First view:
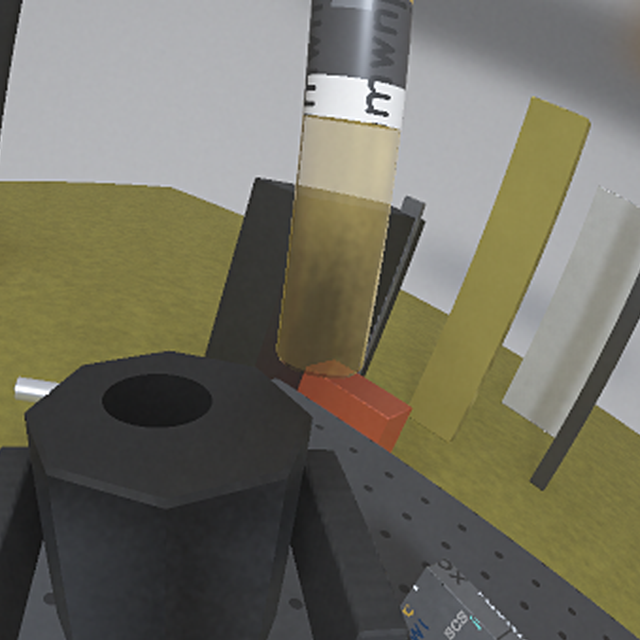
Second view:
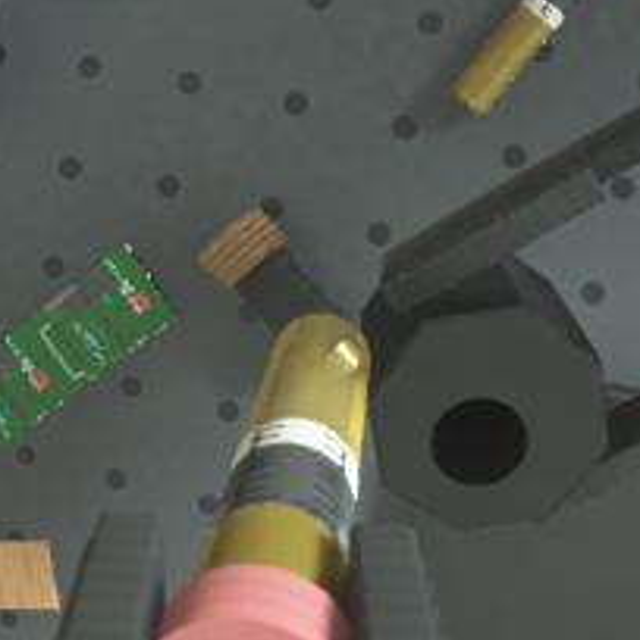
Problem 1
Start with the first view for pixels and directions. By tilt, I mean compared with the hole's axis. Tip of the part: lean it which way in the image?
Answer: Right
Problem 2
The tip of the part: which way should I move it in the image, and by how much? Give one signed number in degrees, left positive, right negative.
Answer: -2°
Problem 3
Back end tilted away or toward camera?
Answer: away
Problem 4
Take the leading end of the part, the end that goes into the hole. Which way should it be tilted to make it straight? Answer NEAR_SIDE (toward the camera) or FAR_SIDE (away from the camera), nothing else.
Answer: FAR_SIDE
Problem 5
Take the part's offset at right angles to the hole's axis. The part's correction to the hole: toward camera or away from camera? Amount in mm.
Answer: Toward camera, 16 mm.
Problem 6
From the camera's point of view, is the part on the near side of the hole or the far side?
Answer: The far side.
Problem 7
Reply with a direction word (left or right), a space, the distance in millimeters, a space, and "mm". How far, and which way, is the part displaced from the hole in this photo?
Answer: right 25 mm
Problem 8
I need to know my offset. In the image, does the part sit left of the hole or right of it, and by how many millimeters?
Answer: Right of it, 25 mm
